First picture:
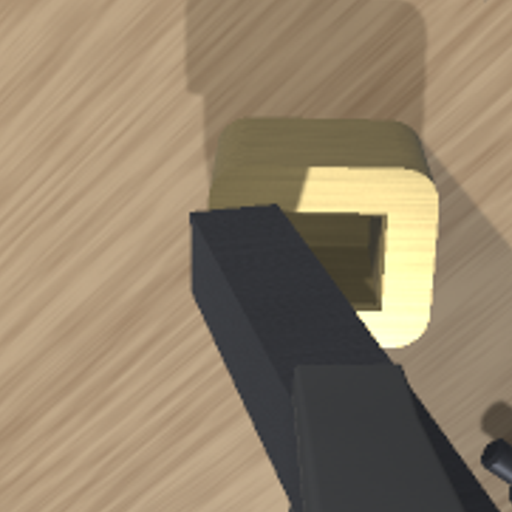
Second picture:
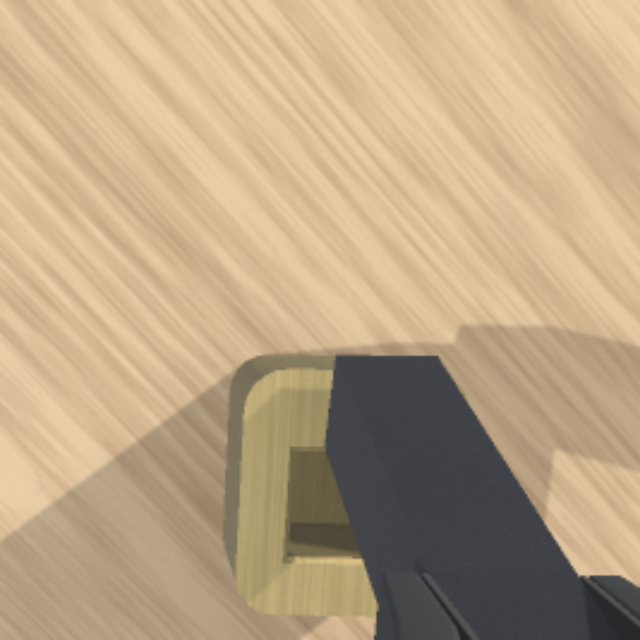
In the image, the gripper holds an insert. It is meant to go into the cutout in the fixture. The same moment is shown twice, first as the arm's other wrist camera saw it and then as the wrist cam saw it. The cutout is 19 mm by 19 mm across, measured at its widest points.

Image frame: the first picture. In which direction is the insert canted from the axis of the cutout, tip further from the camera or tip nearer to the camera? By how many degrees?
0°
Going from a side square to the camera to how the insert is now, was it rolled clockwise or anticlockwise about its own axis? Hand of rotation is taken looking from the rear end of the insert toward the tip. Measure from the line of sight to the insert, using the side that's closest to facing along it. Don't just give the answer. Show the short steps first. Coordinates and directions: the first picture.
Across its tip, its midline runs from (190, 252) to (276, 244)
Square to the camera, that would run from (195, 270) to (272, 226)
So it's rolled about 27° clockwise
Answer: clockwise
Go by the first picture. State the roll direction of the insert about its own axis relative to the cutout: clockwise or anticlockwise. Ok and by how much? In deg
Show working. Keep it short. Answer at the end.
Across its tip, its midline runs from (190, 252) to (276, 244)
Matched to the cutout, that would run from (190, 252) to (276, 244)
So it's rolled about 0°
Answer: 0°
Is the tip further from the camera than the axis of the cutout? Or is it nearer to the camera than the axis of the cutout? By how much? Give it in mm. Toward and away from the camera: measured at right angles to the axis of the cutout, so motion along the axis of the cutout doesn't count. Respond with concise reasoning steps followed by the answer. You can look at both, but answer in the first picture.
The first picture: tip at (233, 248), cutout at (330, 262)
The second picture: tip at (379, 402), cutout at (346, 506)
Let g be the gap along the axis, d the offset away from the first picture's camera, and s the offset to the right in the first picture
s ≈ -18.5 mm
In the first picture it looks -4.0 mm out along the axis: 0.43 g + 0.9 d + 0.09 s = -4.0
In the second picture it looks -9.9 mm out along the axis: 0.29 g - 0.64 d + 0.71 s = -9.9
Solving: g = 2.6 mm, d = -3.9 mm
Answer: nearer, 3.9 mm
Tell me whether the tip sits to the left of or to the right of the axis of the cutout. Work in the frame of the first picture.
left
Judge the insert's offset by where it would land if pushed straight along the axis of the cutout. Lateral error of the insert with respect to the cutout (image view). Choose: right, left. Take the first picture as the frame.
Left
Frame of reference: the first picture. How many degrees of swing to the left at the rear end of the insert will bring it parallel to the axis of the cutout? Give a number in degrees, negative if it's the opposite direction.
16
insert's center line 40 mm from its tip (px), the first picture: (293, 350)
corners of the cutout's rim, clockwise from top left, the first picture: (282, 215), (382, 217), (377, 307), (280, 305)
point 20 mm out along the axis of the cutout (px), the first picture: (334, 311)
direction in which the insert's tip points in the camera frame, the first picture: [-0.22, -0.37, 0.90]
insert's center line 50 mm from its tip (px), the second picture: (453, 558)
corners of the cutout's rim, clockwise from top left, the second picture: (295, 451), (406, 453), (396, 560), (288, 558)
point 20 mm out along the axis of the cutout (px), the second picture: (370, 534)
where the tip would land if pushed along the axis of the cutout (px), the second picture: (376, 400)
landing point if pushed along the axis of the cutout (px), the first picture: (234, 243)
